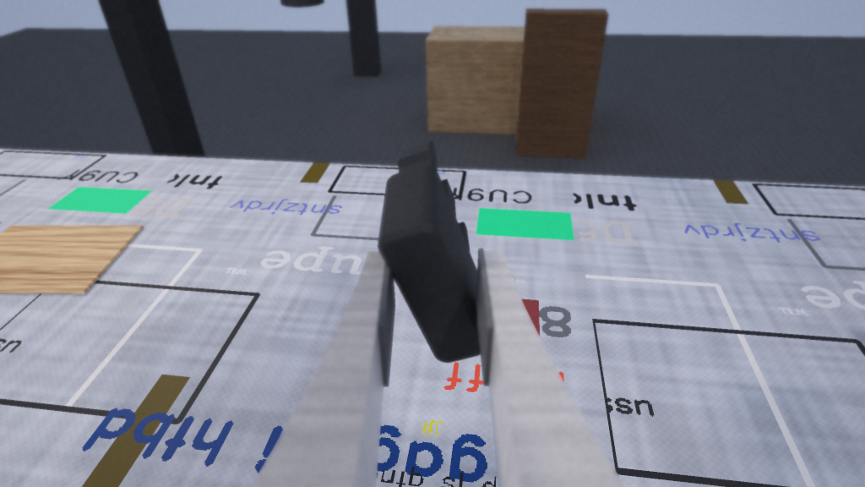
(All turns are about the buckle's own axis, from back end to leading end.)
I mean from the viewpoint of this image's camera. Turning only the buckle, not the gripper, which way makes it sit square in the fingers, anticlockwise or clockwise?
Clockwise
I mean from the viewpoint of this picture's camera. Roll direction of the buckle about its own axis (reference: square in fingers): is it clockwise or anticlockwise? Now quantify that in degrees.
Anticlockwise, 19°
